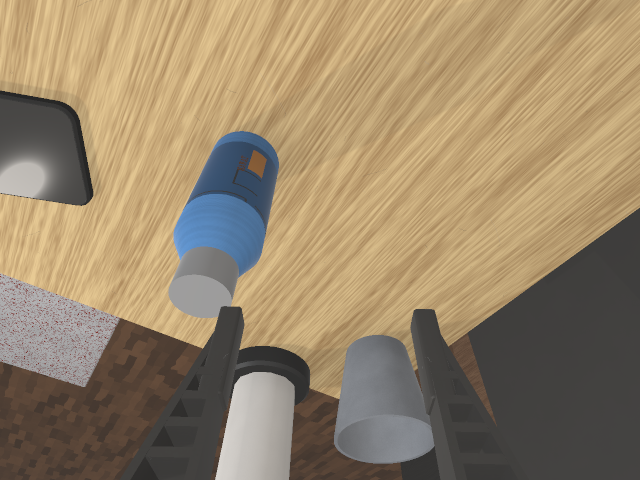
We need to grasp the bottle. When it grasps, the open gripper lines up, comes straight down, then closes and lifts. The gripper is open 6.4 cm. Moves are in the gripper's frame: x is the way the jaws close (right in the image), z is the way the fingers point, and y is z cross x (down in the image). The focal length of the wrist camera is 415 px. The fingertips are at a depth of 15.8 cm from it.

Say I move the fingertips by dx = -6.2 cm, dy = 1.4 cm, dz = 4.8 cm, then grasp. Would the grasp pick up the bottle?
Yes.

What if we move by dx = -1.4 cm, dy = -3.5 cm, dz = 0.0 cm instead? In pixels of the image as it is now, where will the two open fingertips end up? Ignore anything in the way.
(188, 244) and (382, 246)

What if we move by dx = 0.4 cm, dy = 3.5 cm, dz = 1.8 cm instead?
(266, 335) and (403, 337)

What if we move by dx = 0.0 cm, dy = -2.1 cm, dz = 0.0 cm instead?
(236, 275) and (419, 278)

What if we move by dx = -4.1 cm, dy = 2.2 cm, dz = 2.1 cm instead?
(167, 311) and (307, 313)

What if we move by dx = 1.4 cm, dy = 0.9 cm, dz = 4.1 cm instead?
(289, 262) and (425, 264)

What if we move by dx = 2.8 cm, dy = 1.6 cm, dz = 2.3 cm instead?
(318, 301) and (462, 303)

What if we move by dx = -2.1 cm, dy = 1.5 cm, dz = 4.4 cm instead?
(219, 265) and (350, 267)

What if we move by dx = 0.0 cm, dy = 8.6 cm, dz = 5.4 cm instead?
(274, 341) and (379, 342)
